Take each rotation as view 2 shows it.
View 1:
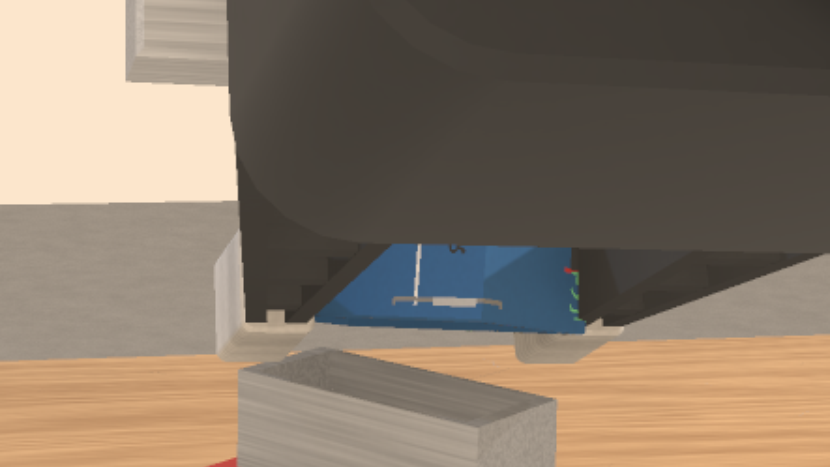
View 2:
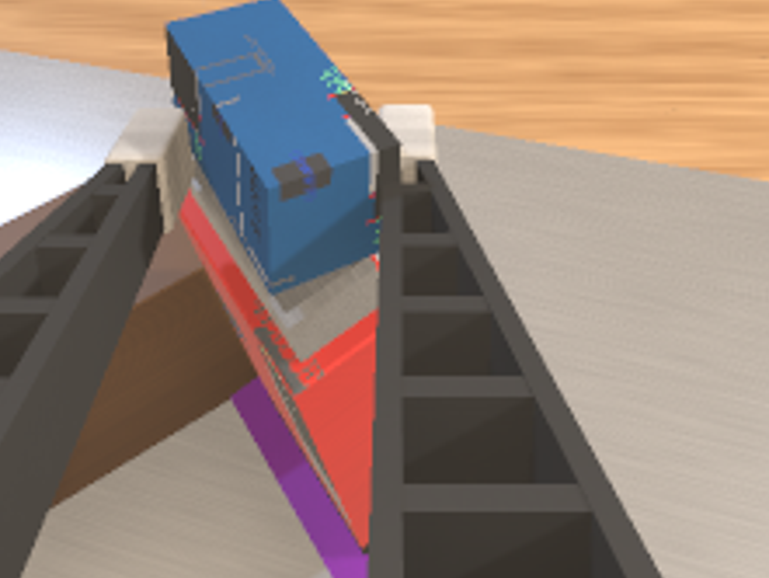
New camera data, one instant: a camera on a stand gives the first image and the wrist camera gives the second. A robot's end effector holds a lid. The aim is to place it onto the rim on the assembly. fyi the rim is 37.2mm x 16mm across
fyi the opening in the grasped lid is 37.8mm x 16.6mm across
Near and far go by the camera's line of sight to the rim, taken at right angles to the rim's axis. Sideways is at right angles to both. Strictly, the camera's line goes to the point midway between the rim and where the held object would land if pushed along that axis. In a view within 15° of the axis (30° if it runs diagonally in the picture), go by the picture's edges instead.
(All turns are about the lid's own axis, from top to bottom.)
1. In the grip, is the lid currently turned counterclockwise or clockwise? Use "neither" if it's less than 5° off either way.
counterclockwise

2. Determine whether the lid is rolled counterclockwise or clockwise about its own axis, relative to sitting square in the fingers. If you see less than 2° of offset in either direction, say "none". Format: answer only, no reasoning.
counterclockwise
